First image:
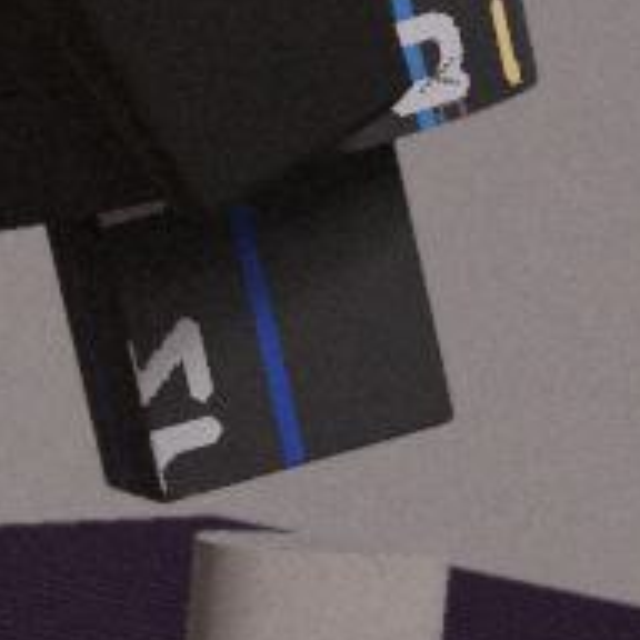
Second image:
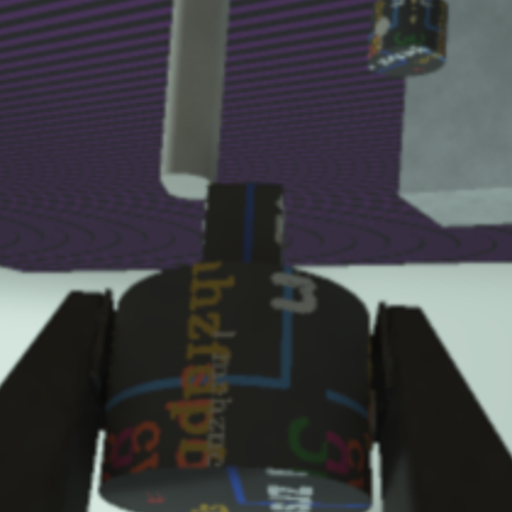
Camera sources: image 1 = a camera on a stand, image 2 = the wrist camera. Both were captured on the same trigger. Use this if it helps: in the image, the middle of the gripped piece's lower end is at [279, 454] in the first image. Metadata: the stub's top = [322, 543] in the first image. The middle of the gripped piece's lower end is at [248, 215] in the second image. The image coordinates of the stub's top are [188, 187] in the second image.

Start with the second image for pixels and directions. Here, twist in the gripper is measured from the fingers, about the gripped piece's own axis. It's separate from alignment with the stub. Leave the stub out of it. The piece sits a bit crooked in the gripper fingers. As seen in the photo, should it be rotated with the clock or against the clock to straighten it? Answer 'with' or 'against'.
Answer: with
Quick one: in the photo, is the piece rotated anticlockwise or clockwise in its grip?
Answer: It's rotated anticlockwise in its grip.
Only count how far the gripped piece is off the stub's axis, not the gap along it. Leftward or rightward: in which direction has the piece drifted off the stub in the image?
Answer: Rightward
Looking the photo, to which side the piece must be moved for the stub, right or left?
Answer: Left
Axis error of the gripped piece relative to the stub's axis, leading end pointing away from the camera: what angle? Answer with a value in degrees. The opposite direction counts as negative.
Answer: 18.0
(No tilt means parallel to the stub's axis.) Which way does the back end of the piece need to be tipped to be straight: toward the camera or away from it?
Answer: The back end needs to be tipped away from the camera.
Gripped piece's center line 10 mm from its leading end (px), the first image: [246, 311]
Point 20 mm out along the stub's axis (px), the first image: [351, 236]
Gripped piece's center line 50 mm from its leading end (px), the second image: [235, 493]
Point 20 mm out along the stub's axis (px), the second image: [180, 298]
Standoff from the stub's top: 4.4 mm
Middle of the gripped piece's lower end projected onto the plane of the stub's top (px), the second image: [250, 191]
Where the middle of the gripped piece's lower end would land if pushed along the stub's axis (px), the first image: [273, 518]
